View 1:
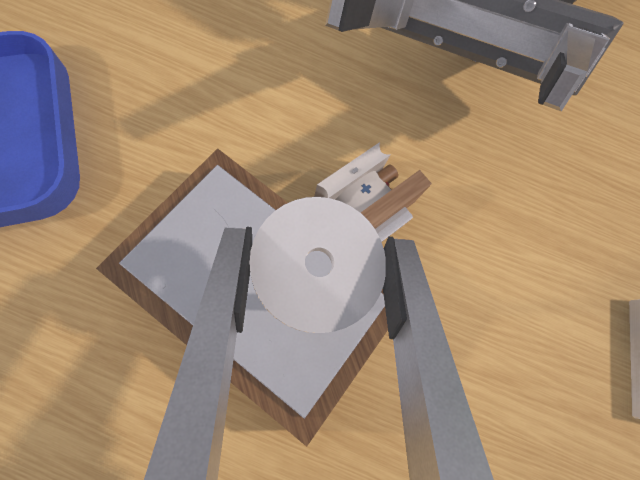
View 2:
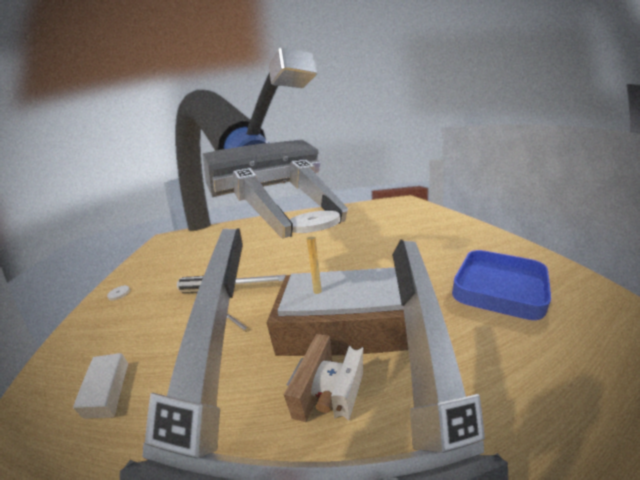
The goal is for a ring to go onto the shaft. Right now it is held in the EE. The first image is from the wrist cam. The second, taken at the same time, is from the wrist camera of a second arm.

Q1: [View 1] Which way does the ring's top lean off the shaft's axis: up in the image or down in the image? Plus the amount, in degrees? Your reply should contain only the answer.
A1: Down, 2 deg
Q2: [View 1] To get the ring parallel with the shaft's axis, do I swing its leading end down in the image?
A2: Yes
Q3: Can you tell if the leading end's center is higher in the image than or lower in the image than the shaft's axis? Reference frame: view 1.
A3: Higher
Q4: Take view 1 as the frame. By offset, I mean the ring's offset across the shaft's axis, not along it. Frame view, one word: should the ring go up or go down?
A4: down
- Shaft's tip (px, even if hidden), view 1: (315, 287)
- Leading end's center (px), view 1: (317, 264)
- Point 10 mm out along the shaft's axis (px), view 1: (318, 282)
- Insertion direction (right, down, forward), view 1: [-0.10, 0.27, 0.96]
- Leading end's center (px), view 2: (313, 224)
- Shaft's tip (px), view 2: (311, 237)
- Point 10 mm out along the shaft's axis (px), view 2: (309, 225)
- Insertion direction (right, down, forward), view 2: [0.10, 0.94, 0.34]
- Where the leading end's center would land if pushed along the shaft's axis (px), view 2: (315, 239)
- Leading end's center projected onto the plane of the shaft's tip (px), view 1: (313, 272)
